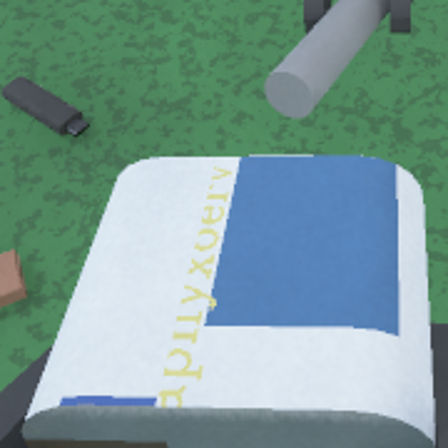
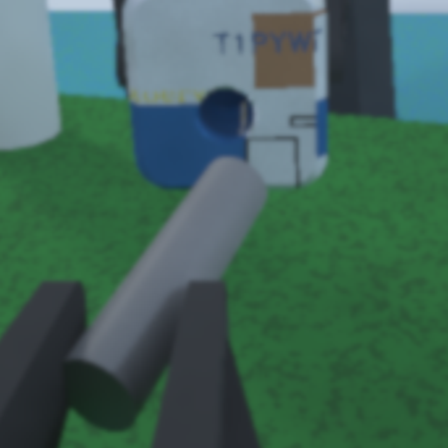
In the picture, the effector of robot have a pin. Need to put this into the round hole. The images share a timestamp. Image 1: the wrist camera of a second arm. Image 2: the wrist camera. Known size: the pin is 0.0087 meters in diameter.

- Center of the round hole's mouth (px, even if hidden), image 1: (287, 278)
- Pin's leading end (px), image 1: (288, 95)
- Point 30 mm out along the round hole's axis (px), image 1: (307, 116)
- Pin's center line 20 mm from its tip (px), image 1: (340, 34)
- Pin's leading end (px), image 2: (236, 185)
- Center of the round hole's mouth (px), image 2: (226, 115)
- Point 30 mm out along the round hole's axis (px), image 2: (217, 208)
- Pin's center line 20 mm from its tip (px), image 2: (168, 287)
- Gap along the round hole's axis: 30.8 mm
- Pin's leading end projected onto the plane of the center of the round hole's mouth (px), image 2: (240, 94)
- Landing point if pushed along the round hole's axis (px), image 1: (262, 259)

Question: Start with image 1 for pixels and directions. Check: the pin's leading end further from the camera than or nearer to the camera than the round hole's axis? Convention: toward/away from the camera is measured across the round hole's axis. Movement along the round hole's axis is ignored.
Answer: Nearer

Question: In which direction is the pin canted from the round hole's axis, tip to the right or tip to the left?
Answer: Left

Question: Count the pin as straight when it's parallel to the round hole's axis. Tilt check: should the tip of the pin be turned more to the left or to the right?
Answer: right
